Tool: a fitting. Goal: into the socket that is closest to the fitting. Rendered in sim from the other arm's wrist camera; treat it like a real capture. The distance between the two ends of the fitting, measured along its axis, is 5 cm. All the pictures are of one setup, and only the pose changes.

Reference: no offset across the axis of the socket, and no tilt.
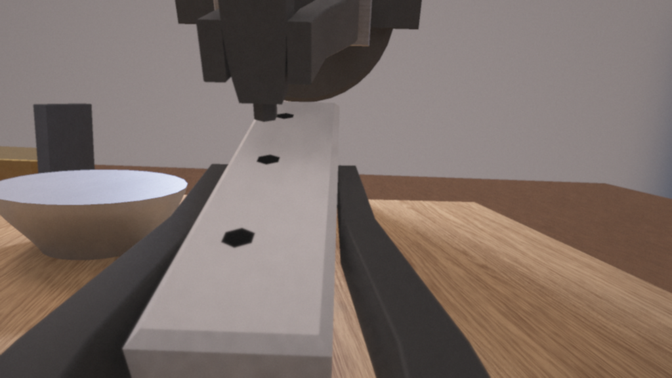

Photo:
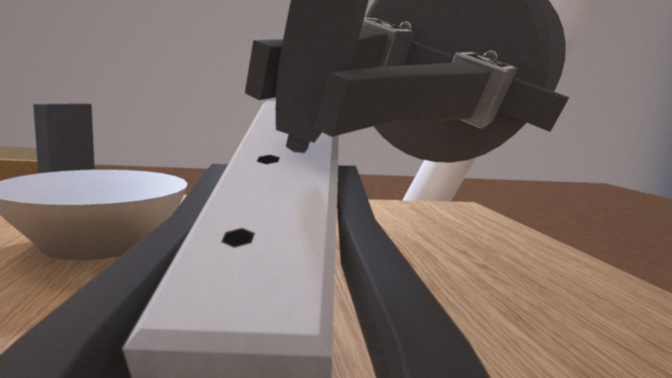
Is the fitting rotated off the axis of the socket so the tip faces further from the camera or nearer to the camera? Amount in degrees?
further, 2 degrees
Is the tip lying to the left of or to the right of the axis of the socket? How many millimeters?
right, 6.9 mm
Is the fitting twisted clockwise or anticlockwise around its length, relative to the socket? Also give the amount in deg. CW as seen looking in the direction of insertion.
clockwise, 11 degrees
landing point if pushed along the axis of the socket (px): [297, 159]
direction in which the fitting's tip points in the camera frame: [-0.25, 0.84, 0.47]

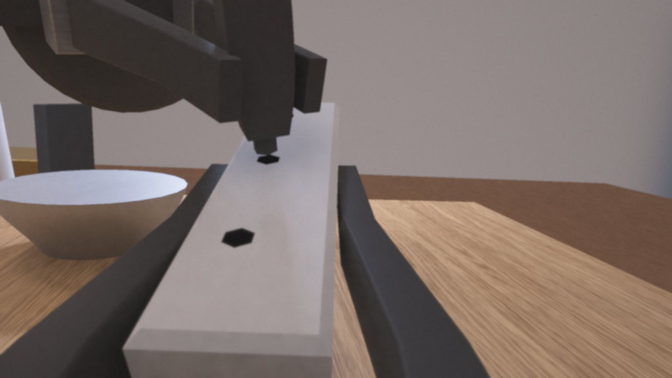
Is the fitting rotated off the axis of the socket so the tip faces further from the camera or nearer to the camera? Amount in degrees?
nearer, 1 degree
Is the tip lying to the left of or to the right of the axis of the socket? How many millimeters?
left, 0.5 mm
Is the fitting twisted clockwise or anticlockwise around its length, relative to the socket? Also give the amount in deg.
anticlockwise, 23 degrees
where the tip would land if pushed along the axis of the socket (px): [266, 164]
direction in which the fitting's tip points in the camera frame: [0.02, 0.88, 0.48]

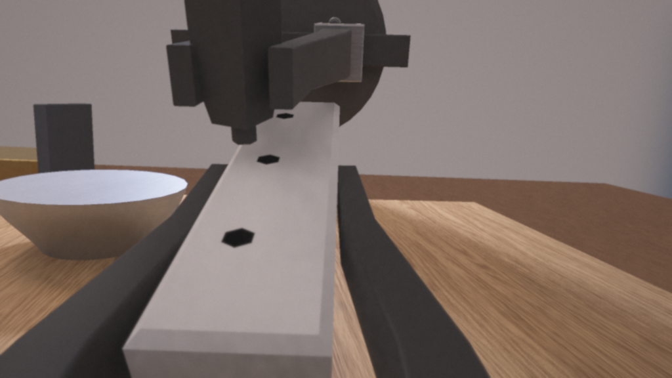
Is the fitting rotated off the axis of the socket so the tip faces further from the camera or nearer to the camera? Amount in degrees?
nearer, 3 degrees
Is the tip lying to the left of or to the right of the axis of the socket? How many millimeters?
left, 5.2 mm
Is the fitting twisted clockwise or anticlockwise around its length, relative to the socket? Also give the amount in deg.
clockwise, 23 degrees
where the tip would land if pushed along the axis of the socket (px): [246, 163]
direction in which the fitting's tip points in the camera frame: [-0.02, 0.90, 0.44]

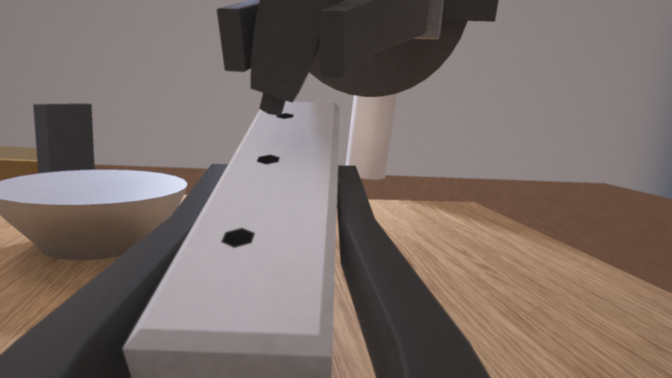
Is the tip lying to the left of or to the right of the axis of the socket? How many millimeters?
right, 1.2 mm
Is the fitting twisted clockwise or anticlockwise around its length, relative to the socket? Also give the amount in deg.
clockwise, 3 degrees
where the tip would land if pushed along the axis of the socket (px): [273, 161]
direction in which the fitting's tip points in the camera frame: [-0.31, 0.84, 0.44]

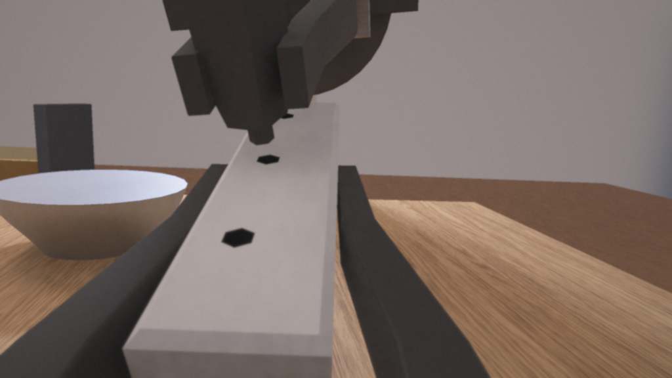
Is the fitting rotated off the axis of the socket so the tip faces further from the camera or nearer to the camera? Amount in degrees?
further, 4 degrees
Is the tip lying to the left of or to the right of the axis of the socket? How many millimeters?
left, 1.1 mm
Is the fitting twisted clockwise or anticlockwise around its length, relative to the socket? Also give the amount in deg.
clockwise, 21 degrees
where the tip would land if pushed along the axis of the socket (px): [263, 166]
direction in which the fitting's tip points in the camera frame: [0.08, 0.83, 0.55]

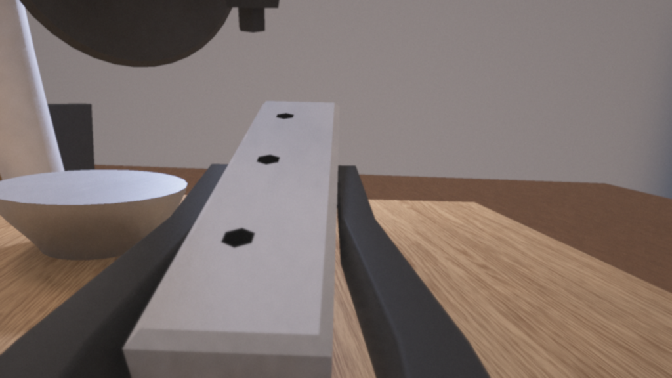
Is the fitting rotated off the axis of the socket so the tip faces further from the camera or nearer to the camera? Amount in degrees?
further, 4 degrees
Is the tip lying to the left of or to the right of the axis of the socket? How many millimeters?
left, 1.7 mm
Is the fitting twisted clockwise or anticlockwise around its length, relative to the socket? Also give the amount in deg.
anticlockwise, 15 degrees
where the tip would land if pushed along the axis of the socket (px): [261, 166]
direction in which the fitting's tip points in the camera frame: [-0.05, 0.84, 0.54]
